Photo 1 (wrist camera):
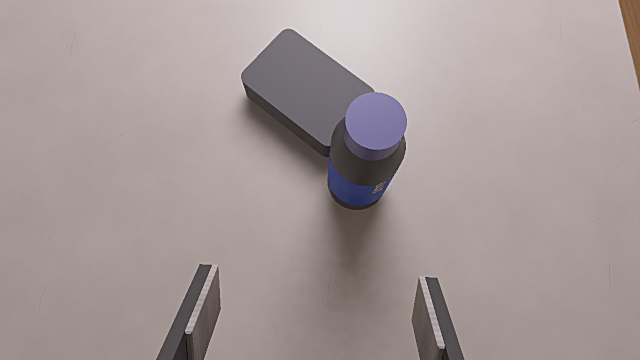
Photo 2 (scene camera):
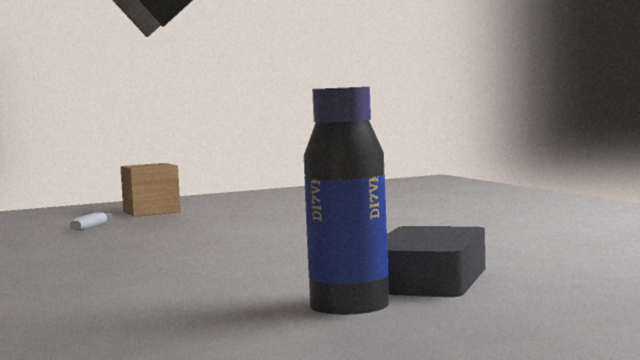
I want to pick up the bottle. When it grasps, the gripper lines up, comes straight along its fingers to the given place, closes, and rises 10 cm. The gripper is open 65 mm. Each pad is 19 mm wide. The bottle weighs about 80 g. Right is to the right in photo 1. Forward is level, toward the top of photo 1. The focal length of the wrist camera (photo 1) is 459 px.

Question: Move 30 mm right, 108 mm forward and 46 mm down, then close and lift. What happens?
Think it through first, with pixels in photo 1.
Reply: Open fingertips: (313, 65) and (445, 72)
Their height above the table: 97 mm
Way in: clear.
The fingers overlap it by 21 mm from their tips.
They meet a corner or a slope.
That's too steep for friction to hold.
Answer: It slips out as the fingers close.

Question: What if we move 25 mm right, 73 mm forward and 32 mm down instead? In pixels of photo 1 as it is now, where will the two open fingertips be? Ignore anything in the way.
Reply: (299, 121) and (446, 129)

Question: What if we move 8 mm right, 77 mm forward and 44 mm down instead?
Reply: (265, 123) and (403, 130)

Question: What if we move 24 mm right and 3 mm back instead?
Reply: (291, 295) and (486, 306)

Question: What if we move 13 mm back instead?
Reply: (217, 326) and (416, 337)

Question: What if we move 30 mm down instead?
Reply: (235, 289) and (398, 299)

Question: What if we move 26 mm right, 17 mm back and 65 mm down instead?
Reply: (302, 329) and (443, 338)
